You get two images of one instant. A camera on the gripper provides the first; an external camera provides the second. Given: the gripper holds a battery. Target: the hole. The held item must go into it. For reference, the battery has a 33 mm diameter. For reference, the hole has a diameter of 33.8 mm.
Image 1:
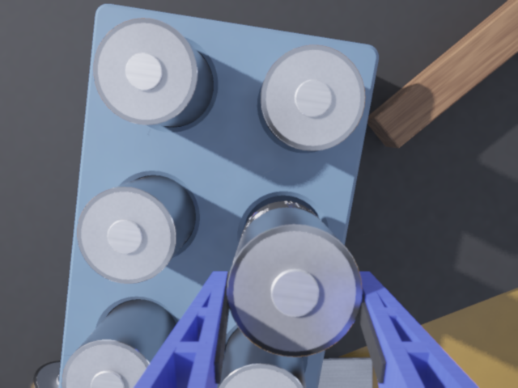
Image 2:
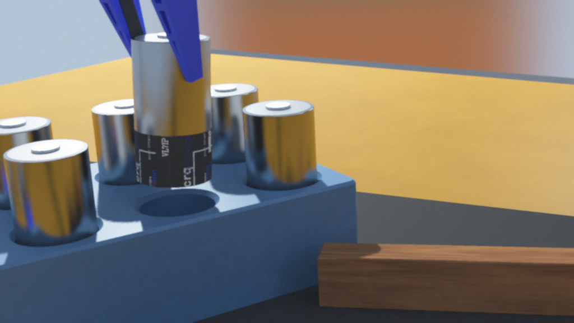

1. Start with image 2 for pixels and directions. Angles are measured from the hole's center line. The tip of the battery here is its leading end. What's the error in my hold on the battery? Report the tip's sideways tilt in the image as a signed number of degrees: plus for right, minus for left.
-4°
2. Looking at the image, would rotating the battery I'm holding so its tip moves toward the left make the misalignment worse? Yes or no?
Yes
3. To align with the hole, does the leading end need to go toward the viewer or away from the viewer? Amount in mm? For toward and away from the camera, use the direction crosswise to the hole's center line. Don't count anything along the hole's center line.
0.1 mm away
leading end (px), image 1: [284, 243]
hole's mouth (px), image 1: [283, 236]
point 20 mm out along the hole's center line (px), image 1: [284, 249]
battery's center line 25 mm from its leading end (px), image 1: [287, 258]
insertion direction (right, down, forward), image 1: [0.02, -0.13, 0.99]
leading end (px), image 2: [174, 177]
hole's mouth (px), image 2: [177, 202]
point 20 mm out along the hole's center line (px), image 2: [172, 158]
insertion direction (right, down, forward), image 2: [0.05, 0.96, 0.29]
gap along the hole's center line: 11.3 mm
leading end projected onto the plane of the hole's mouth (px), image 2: [176, 202]
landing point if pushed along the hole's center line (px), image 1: [283, 236]
